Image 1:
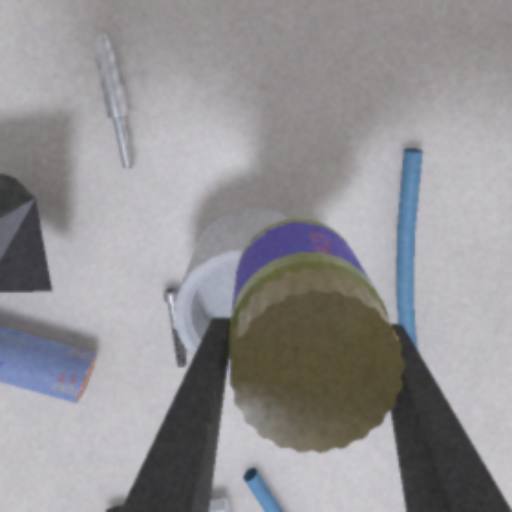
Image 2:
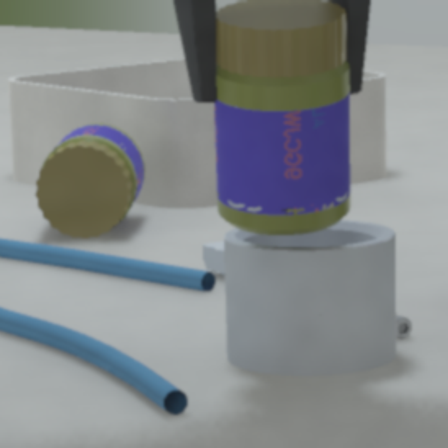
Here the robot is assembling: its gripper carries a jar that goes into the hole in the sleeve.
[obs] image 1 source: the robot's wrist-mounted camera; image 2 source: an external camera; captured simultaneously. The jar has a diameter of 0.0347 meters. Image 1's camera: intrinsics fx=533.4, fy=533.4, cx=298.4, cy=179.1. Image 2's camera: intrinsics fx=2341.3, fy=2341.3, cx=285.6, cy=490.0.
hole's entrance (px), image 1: (248,317)
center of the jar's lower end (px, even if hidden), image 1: (297,275)
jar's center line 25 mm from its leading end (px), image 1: (304,311)
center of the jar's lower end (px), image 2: (284,215)
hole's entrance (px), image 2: (309,233)
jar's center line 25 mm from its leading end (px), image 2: (282,123)
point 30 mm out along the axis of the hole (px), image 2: (307,122)
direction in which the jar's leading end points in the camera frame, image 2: [0.02, 0.90, 0.43]
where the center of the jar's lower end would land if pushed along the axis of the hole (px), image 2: (284,249)
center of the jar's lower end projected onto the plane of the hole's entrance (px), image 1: (296,261)
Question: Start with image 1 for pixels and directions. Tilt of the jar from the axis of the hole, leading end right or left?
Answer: left
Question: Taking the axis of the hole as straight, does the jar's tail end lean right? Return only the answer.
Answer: yes
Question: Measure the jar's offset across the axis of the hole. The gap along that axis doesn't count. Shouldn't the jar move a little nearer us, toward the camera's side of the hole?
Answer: No
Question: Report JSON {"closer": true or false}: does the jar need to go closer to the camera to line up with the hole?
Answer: {"closer": false}
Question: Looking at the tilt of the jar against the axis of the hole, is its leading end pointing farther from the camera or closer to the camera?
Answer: farther
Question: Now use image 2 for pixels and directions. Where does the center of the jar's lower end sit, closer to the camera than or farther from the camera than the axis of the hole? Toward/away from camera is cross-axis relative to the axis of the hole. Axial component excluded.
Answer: closer
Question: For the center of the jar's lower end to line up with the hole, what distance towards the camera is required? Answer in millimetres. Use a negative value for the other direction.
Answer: -23.5
